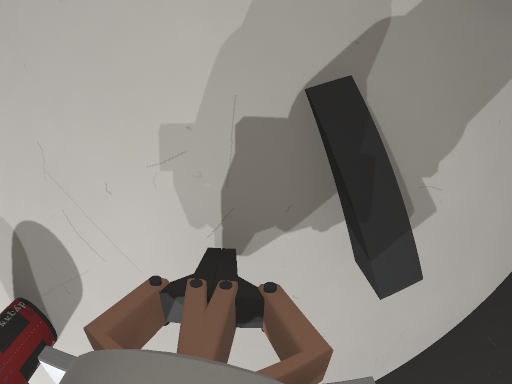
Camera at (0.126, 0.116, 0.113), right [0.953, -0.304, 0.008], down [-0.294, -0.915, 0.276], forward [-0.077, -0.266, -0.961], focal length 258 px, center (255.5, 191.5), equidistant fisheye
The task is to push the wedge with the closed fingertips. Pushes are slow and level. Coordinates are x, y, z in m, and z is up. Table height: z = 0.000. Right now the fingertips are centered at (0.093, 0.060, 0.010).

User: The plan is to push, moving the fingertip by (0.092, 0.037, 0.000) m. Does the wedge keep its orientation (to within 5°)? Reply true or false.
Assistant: false
